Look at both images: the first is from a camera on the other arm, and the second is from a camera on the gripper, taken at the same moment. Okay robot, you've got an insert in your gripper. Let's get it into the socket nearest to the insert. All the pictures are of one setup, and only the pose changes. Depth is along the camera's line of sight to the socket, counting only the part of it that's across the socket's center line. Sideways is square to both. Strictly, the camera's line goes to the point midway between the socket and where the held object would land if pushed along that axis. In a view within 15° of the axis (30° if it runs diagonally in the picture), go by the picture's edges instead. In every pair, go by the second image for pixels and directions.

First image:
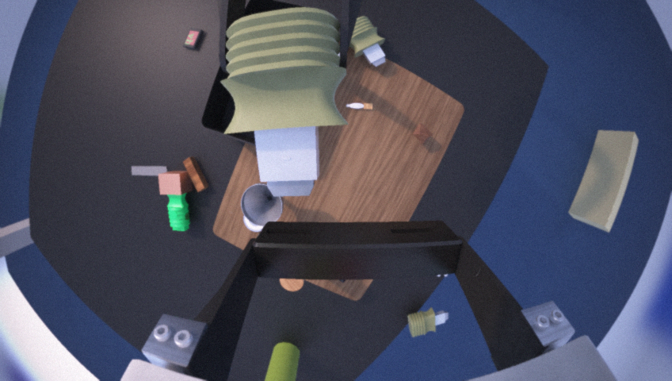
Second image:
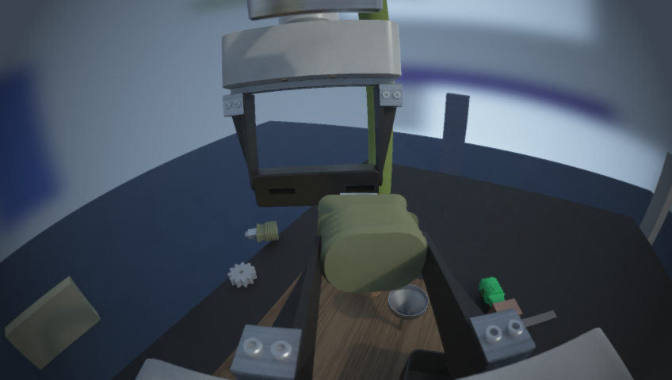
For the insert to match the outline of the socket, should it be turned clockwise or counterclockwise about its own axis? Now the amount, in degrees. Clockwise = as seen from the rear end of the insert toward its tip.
counterclockwise, 2.9 degrees
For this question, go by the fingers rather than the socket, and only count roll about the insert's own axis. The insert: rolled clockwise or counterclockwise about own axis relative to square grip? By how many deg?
clockwise, 2.8 degrees
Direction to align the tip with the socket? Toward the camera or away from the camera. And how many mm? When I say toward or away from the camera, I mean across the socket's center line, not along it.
away, 4 mm
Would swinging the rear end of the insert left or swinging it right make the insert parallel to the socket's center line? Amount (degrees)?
left, 2.4 degrees
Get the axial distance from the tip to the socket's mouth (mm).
20 mm

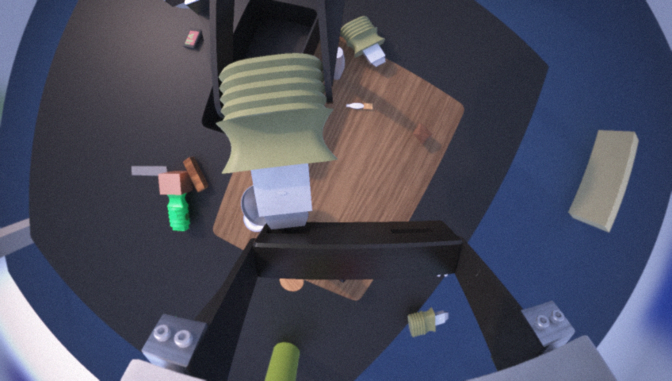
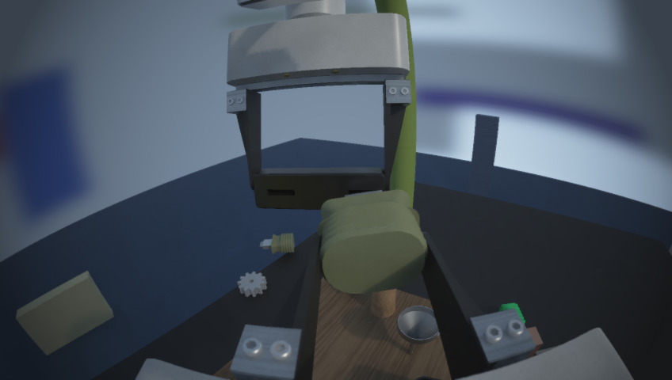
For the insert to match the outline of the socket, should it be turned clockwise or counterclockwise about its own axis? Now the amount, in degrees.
clockwise, 7.4 degrees
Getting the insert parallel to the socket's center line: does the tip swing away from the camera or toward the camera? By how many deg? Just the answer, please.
away, 4.5 degrees
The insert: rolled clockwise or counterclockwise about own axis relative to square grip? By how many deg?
counterclockwise, 7.4 degrees
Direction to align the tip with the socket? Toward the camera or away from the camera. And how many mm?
0 mm
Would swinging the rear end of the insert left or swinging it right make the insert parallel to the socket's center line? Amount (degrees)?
left, 5.6 degrees
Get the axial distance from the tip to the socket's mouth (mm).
3 mm

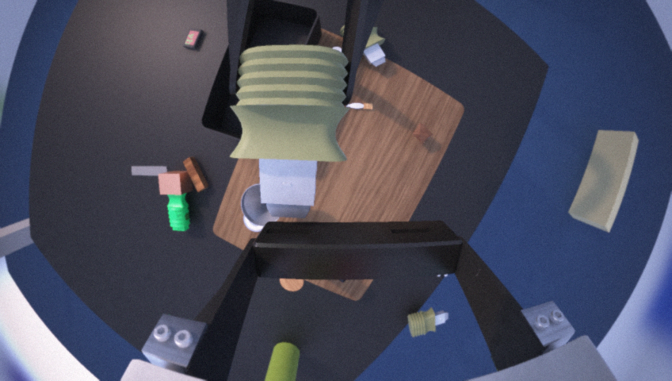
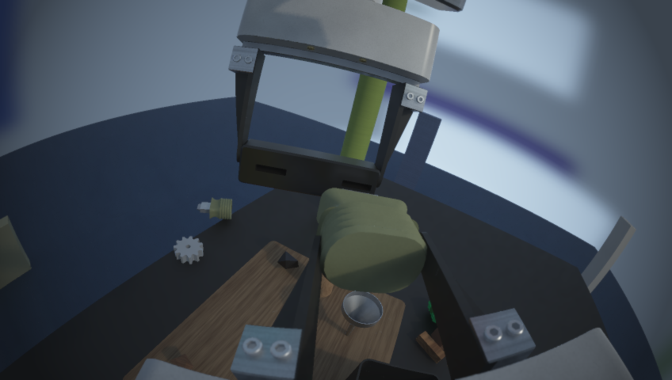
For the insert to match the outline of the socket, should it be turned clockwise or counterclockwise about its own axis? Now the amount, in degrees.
clockwise, 1.0 degrees
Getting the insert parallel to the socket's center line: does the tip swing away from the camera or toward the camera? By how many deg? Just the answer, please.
toward, 2.0 degrees
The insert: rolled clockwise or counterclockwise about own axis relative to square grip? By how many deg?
clockwise, 14.8 degrees
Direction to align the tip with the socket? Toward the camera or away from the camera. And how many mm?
toward, 2 mm
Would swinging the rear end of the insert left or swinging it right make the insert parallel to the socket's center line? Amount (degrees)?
right, 2.4 degrees
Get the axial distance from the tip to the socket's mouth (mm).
7 mm

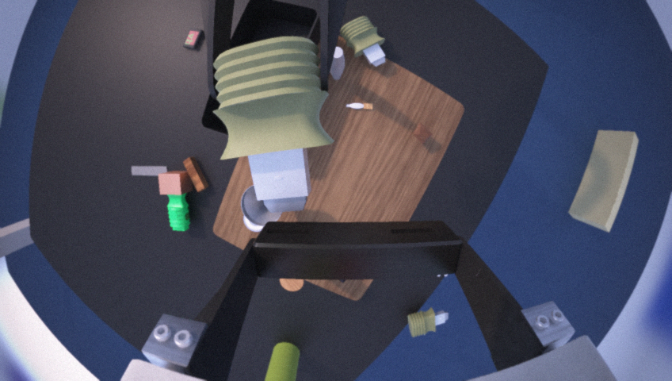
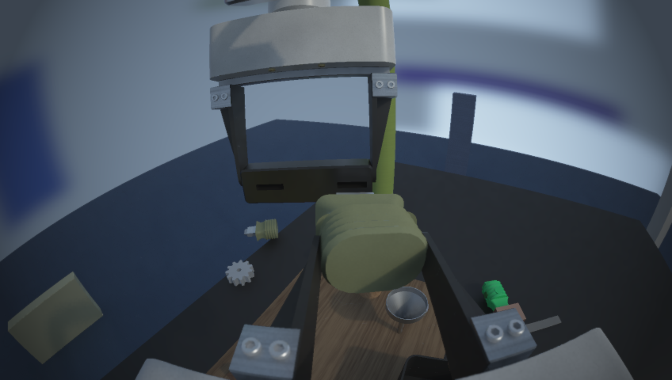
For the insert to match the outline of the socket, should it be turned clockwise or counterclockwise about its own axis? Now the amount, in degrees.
counterclockwise, 3.8 degrees
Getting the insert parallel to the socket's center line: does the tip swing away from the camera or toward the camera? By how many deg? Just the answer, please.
away, 0.7 degrees
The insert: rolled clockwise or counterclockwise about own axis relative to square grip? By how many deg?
clockwise, 3.9 degrees
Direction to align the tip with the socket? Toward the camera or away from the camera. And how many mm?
toward, 3 mm
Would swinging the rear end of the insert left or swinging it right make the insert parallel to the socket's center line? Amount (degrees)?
left, 6.5 degrees
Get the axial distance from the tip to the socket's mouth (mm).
10 mm

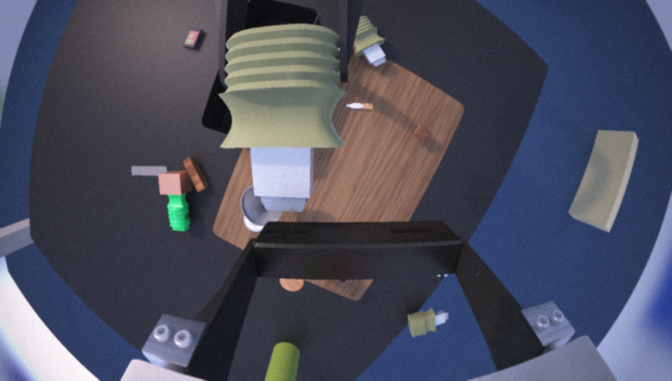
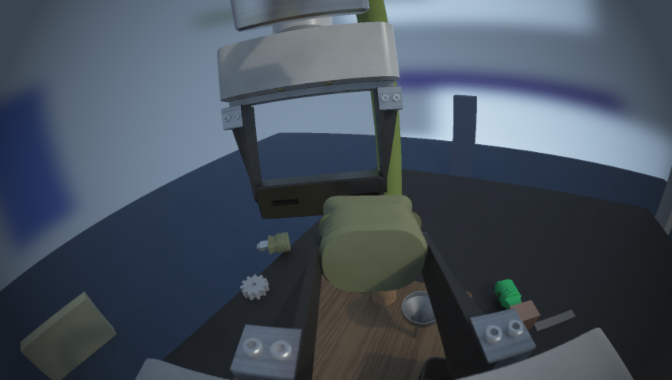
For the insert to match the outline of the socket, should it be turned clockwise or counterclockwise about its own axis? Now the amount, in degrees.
counterclockwise, 3.7 degrees
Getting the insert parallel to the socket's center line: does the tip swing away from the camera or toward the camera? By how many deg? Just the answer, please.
toward, 0.8 degrees
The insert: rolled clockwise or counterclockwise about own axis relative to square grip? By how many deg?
0.0 degrees
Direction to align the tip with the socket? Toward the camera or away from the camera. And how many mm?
away, 4 mm
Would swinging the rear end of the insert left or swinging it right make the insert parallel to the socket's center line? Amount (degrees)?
right, 0.9 degrees
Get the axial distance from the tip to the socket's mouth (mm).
13 mm

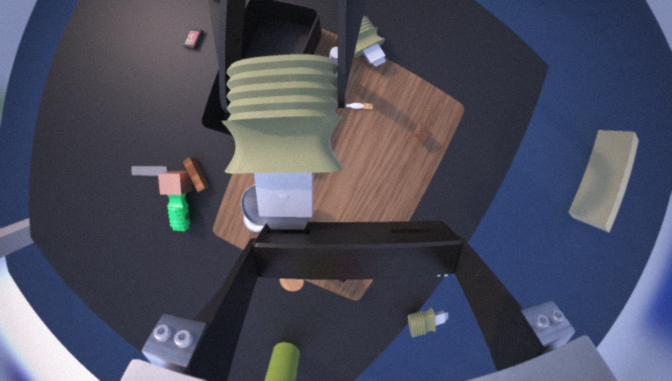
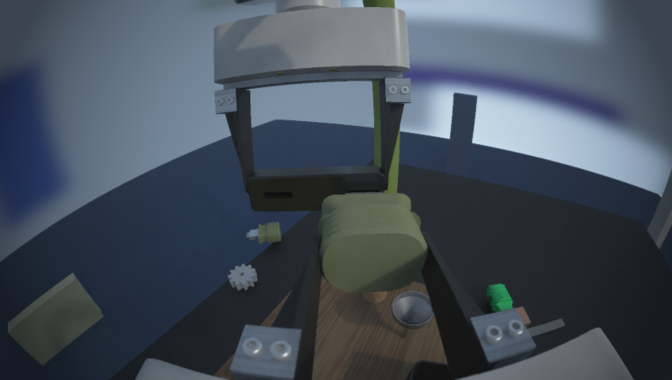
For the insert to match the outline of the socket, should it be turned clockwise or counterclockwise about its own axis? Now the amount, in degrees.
0.0 degrees
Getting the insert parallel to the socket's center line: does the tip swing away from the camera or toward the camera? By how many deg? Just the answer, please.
0.0 degrees
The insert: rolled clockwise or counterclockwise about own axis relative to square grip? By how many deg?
0.0 degrees
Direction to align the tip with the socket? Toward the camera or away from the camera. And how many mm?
0 mm
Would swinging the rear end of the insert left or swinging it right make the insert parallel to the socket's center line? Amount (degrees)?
0.0 degrees
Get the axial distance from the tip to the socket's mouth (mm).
2 mm
